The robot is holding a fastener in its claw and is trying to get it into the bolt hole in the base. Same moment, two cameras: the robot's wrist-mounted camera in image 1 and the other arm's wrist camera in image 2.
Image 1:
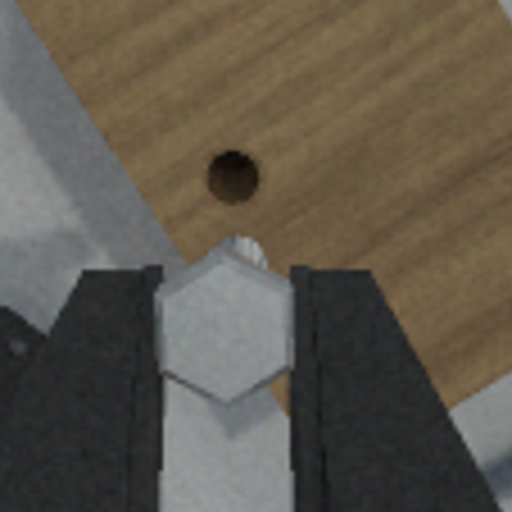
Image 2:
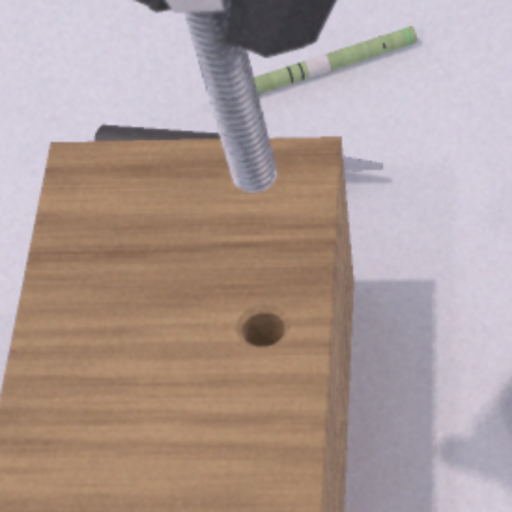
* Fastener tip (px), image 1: [236, 266]
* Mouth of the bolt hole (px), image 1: [232, 179]
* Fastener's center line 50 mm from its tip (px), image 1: [225, 327]
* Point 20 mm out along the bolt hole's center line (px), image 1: [233, 203]
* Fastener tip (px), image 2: [254, 175]
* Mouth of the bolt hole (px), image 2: [263, 326]
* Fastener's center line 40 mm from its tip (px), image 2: [209, 8]
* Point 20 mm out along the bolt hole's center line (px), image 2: [250, 257]
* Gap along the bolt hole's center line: 36.3 mm
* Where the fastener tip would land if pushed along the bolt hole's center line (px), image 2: [276, 308]
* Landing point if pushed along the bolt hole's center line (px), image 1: [234, 211]
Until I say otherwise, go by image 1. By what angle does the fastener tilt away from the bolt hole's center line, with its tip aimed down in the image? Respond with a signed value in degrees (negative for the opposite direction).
7
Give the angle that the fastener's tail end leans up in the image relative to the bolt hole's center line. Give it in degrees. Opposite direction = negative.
7
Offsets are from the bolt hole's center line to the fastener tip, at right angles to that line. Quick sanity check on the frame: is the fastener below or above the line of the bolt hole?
Below
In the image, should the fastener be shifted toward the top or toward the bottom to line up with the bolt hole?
Toward the top
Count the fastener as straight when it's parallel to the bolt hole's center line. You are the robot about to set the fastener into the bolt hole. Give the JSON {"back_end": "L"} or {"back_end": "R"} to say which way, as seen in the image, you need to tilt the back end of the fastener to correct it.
{"back_end": "R"}
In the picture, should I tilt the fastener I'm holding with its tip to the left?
Yes
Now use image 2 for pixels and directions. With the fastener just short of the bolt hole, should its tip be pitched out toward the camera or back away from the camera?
Out toward the camera
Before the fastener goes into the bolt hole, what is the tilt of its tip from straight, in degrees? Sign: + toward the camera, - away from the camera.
-6°
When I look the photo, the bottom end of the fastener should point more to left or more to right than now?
left
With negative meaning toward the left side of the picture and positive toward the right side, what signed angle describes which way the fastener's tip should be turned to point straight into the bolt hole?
-4°
